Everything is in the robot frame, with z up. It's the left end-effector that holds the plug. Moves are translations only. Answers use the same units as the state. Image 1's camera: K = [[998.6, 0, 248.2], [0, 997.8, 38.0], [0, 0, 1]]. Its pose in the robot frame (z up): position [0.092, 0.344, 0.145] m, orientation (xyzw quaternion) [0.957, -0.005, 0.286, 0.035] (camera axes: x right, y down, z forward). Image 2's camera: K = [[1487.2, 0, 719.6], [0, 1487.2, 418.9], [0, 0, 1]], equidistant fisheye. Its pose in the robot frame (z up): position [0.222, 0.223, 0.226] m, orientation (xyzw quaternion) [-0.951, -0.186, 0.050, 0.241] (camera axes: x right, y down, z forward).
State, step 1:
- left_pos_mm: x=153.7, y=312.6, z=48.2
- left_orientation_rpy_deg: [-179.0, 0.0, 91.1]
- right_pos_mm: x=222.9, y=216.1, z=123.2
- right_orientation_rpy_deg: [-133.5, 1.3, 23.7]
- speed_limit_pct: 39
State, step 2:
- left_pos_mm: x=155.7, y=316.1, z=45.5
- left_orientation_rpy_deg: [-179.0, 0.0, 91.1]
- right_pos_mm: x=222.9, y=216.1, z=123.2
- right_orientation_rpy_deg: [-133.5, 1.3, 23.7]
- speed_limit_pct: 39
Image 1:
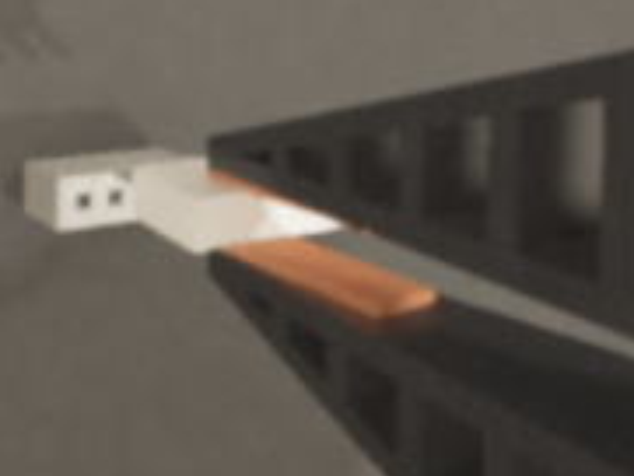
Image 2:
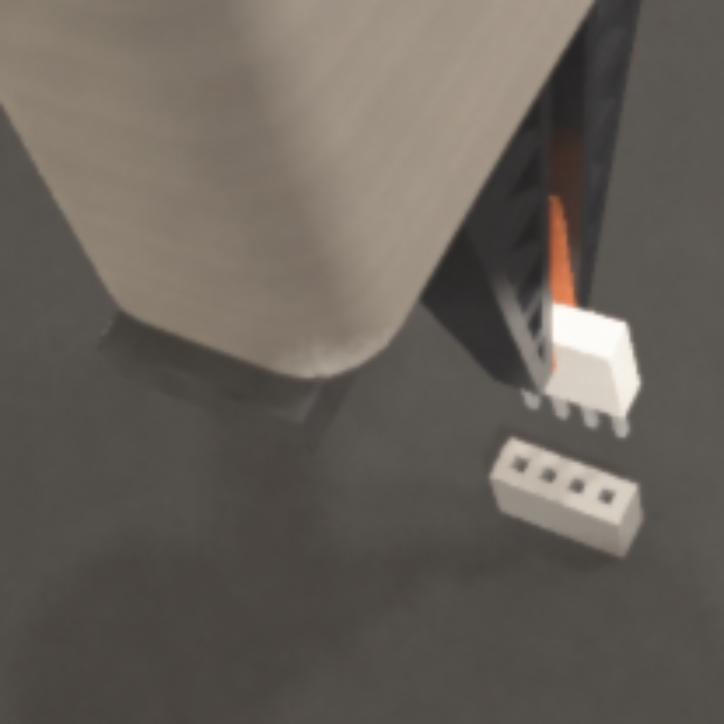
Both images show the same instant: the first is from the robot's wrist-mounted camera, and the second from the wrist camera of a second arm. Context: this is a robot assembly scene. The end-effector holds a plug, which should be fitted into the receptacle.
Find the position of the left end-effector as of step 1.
x=153.7, y=312.6, z=48.2
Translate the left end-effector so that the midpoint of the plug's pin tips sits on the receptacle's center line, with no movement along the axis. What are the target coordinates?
x=154.9, y=309.7, z=45.5
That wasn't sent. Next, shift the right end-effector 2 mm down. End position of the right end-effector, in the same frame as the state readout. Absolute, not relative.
x=222.9, y=216.1, z=121.2
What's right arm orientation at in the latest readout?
[-133.5, 1.3, 23.7]
